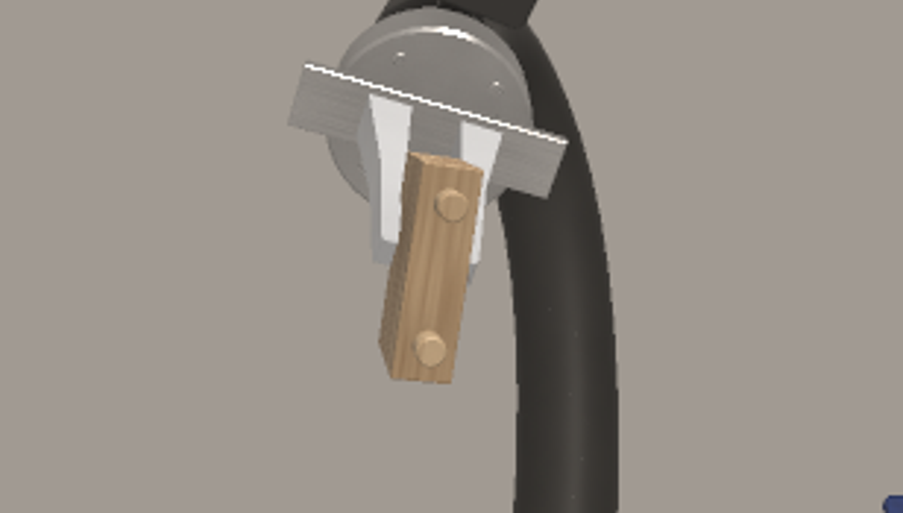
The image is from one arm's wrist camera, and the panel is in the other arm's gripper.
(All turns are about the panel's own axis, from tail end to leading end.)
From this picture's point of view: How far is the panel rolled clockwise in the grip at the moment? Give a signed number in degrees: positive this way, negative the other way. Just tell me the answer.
-7.8

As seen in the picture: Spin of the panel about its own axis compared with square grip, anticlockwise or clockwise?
Anticlockwise
